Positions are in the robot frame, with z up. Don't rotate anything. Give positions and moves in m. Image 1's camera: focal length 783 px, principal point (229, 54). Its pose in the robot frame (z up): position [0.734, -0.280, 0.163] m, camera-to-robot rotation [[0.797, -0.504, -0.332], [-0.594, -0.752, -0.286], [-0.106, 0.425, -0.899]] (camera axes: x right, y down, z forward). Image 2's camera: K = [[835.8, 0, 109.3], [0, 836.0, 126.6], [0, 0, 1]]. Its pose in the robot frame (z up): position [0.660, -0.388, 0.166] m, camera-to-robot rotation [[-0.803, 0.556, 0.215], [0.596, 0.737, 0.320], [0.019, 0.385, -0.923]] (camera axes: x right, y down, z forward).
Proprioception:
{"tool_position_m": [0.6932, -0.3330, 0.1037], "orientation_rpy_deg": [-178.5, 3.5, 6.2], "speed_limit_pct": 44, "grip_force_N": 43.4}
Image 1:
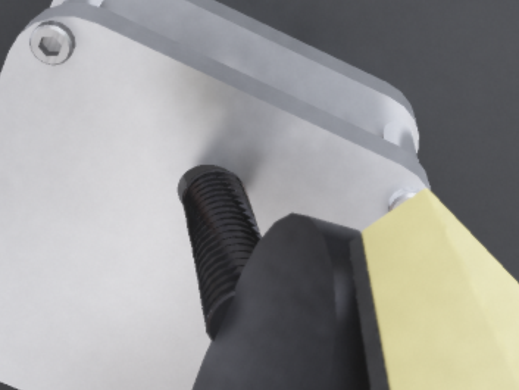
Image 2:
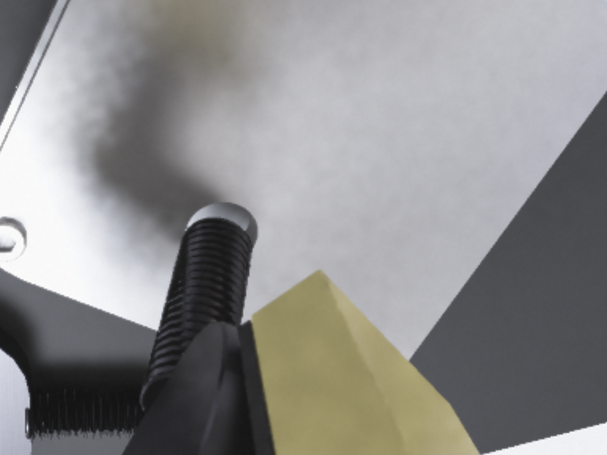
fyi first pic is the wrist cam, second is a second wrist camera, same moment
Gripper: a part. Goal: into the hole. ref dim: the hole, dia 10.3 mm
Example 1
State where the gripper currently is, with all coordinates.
[0.6932, -0.3330, 0.1037]

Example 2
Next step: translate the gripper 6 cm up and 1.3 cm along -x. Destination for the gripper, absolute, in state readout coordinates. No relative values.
[0.6802, -0.3330, 0.1637]

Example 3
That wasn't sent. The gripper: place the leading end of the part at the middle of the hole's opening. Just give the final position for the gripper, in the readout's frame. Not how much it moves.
[0.6921, -0.3330, 0.1020]
